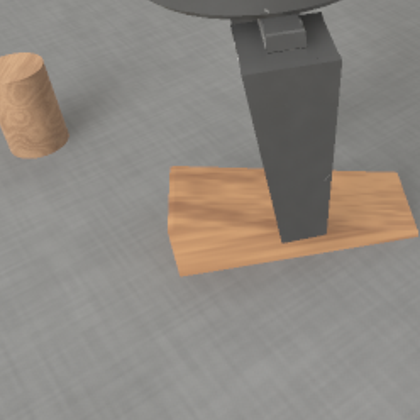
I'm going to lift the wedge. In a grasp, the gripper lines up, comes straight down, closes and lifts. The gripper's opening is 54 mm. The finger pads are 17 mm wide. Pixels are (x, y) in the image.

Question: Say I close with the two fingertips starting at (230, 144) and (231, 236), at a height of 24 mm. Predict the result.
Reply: The fingers miss it, and close on air.
